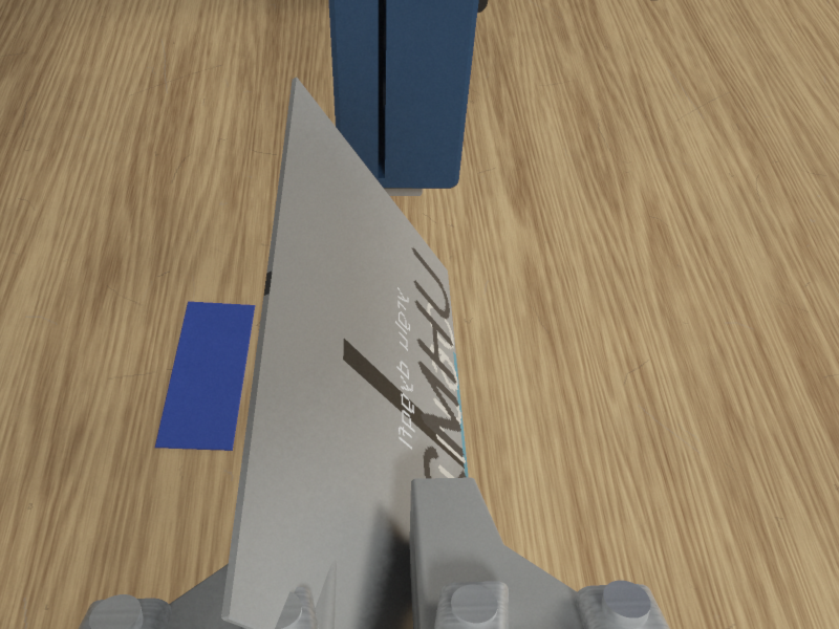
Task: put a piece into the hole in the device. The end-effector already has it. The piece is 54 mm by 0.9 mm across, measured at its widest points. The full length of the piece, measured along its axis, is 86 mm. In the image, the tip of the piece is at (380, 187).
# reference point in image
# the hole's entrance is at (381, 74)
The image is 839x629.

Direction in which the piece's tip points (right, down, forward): [-0.05, -0.76, 0.65]
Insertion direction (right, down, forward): [-0.05, -0.76, 0.65]
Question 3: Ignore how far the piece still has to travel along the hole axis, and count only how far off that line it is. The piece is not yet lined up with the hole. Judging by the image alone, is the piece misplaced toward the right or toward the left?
Toward the left
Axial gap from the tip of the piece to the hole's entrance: 29 mm
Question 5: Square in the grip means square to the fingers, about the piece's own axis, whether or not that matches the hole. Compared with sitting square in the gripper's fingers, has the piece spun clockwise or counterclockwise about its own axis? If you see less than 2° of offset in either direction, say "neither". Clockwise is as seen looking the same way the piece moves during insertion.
Counterclockwise
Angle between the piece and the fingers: 22°
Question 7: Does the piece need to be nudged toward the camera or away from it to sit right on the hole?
Toward it
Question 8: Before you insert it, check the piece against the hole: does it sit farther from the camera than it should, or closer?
Farther
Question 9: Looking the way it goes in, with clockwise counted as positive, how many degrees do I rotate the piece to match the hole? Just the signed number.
+32
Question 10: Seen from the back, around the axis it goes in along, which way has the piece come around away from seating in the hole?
Counterclockwise
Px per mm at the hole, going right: 4.8
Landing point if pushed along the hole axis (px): (379, 102)
